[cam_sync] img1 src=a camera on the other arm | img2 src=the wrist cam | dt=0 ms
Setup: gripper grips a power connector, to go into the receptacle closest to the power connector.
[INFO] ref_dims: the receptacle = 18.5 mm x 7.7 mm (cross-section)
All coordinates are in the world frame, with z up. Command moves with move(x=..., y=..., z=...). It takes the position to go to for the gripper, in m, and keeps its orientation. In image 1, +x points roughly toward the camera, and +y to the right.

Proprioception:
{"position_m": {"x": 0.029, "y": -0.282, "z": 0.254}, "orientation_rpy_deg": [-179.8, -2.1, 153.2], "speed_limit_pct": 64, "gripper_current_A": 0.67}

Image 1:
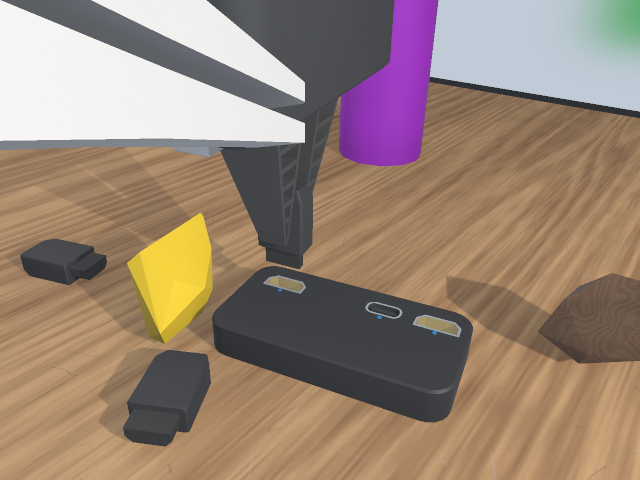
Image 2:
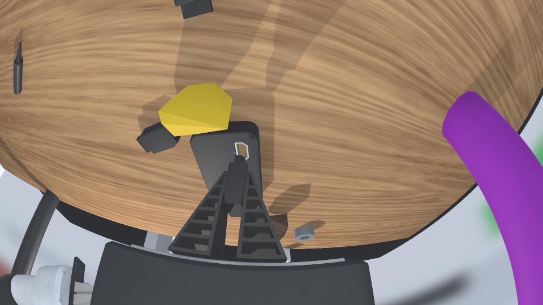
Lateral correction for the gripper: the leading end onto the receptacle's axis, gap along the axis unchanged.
move(x=0.029, y=-0.282, z=0.254)
